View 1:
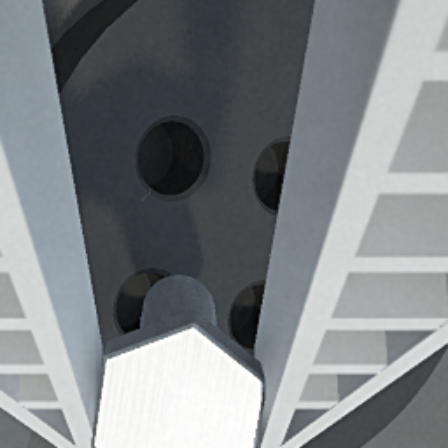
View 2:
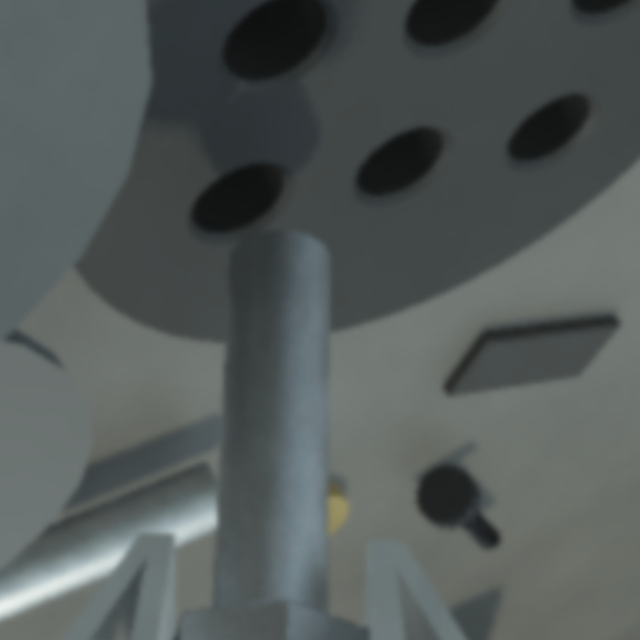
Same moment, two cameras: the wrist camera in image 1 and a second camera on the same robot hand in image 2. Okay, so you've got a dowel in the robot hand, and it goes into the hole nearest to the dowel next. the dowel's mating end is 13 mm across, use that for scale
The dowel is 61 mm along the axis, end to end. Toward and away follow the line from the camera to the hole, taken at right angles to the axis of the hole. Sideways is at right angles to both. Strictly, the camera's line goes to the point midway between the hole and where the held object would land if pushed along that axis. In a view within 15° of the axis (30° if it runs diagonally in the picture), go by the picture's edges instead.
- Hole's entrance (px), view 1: [150, 308]
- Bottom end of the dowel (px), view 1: [178, 310]
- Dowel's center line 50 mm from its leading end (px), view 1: [178, 390]
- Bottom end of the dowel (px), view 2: [279, 260]
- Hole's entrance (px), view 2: [241, 204]
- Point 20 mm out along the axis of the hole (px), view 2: [304, 317]
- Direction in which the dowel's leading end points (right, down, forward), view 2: [0.04, -0.85, 0.52]
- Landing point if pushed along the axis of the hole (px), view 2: [242, 194]
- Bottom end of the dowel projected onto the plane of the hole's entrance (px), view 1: [151, 297]
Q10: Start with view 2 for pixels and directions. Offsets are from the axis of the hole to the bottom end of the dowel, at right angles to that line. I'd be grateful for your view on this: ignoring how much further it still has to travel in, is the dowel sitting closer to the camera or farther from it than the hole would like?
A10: closer
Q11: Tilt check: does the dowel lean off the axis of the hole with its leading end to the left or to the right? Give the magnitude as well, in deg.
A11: Right, 25 degrees
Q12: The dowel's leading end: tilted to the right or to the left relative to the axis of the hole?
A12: Right
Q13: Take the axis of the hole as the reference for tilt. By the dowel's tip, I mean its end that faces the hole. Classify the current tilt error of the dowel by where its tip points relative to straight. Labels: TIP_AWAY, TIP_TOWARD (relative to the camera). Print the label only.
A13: TIP_AWAY
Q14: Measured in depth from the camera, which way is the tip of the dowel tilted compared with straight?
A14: Away from the camera
